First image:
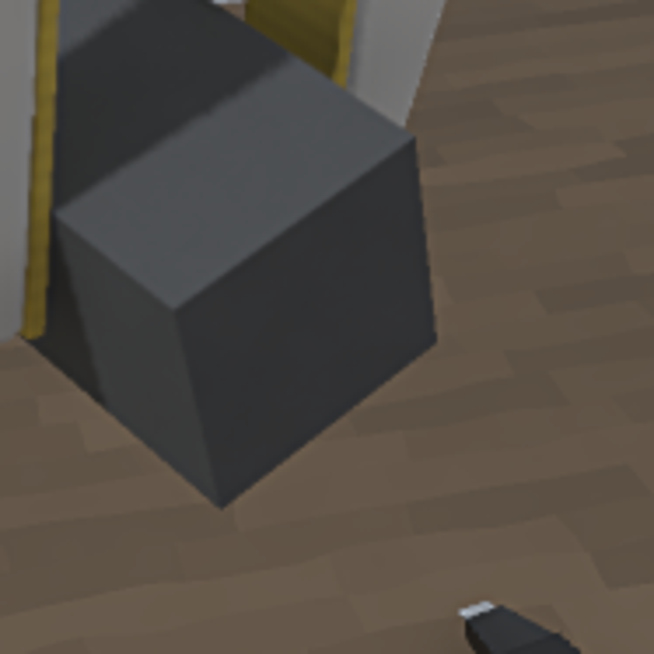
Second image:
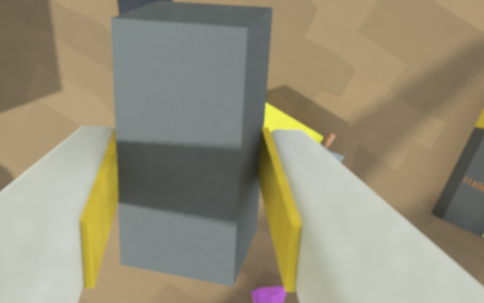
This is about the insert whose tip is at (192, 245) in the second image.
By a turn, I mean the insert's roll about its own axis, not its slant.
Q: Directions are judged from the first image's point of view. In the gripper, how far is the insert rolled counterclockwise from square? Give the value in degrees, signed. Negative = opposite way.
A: 16.7

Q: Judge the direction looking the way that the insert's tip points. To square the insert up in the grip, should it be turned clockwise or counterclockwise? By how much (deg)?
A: Counterclockwise, 16.7 degrees

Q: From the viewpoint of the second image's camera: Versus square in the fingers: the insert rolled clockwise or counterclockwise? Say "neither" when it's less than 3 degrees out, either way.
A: Clockwise

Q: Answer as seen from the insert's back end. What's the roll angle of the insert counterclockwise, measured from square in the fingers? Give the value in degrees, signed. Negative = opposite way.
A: -16.7
